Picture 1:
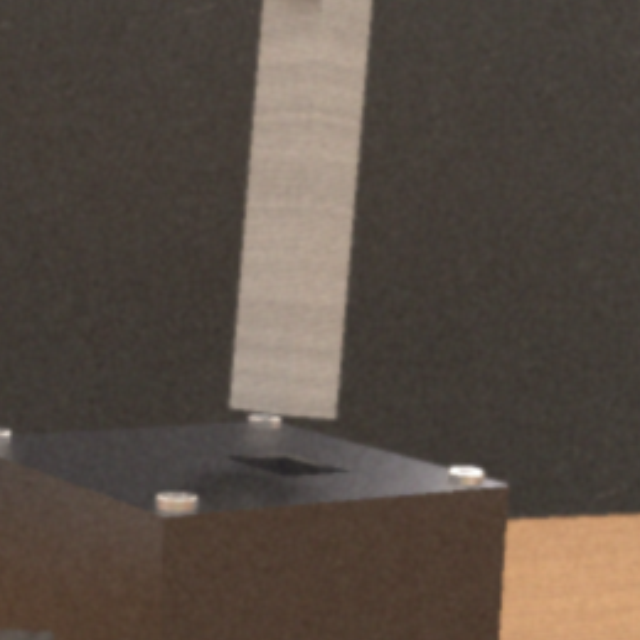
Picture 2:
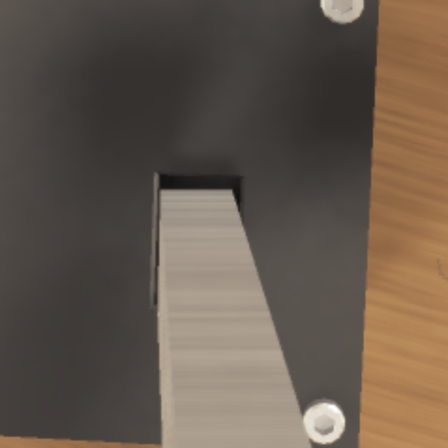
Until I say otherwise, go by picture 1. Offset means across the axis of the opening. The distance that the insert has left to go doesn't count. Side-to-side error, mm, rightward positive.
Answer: -0.9 mm

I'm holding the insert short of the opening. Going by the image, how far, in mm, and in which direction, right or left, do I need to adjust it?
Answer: 0.9 mm, right

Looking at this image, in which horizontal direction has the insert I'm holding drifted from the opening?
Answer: To the left.

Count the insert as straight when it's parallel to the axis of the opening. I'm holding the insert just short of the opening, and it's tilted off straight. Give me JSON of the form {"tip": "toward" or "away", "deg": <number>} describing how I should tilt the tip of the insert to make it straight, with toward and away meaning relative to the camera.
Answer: {"tip": "away", "deg": 7}

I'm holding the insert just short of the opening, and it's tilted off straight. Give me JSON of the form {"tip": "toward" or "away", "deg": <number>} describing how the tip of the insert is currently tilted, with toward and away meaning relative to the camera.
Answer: {"tip": "toward", "deg": 7}

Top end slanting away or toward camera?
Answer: away

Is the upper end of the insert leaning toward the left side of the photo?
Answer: No

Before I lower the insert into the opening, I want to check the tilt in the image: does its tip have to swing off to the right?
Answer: Yes

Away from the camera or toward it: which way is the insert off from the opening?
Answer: away

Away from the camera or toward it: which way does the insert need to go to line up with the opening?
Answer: toward
